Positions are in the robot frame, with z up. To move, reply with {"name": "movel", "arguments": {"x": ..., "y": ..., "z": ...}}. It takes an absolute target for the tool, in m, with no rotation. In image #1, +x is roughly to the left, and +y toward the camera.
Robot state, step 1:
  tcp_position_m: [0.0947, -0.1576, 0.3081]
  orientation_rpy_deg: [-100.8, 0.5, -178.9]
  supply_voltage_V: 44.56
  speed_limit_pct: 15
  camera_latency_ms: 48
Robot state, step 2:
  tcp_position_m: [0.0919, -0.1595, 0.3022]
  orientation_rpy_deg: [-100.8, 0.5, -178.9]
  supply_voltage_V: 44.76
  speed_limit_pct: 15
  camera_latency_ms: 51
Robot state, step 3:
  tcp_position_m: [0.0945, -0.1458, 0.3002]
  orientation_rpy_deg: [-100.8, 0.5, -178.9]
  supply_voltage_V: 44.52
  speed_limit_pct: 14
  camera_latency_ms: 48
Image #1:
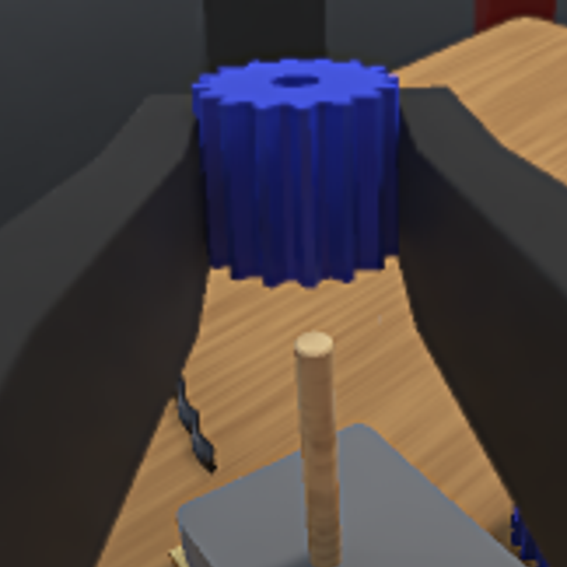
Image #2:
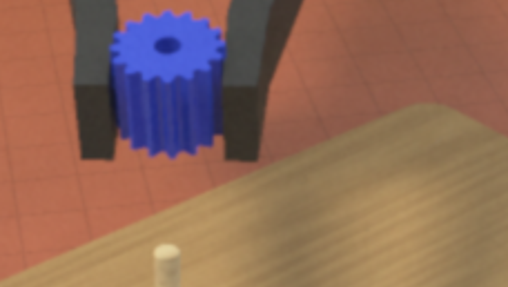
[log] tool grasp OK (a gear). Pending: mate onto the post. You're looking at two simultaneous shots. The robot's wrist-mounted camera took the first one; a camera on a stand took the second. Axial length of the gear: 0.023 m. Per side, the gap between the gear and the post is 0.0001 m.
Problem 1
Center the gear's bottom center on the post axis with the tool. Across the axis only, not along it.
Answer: {"name": "movel", "arguments": {"x": 0.0937, "y": -0.1595, "z": 0.3002}}

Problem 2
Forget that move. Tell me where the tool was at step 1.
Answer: [0.0947, -0.1576, 0.3081]

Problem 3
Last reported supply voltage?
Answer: 44.52 V
